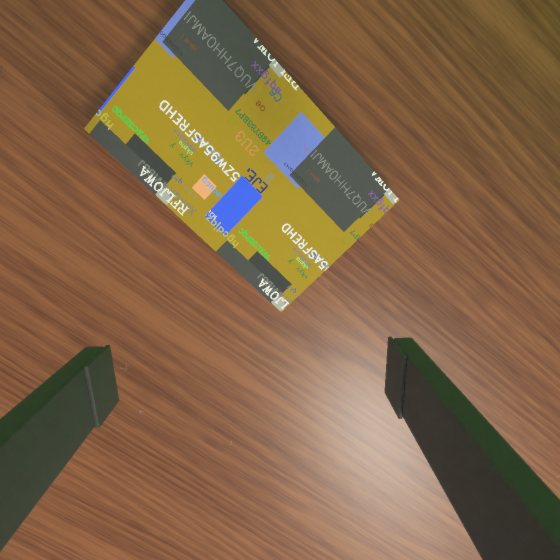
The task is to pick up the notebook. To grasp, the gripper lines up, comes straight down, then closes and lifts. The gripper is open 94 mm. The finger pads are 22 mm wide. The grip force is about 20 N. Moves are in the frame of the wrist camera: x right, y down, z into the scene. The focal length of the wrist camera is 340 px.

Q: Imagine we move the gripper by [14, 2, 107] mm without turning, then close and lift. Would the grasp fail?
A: Yes.

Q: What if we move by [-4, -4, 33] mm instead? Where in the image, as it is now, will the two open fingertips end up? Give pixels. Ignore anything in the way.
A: [142, 343] and [353, 337]

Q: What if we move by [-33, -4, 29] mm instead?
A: [70, 344] and [288, 338]
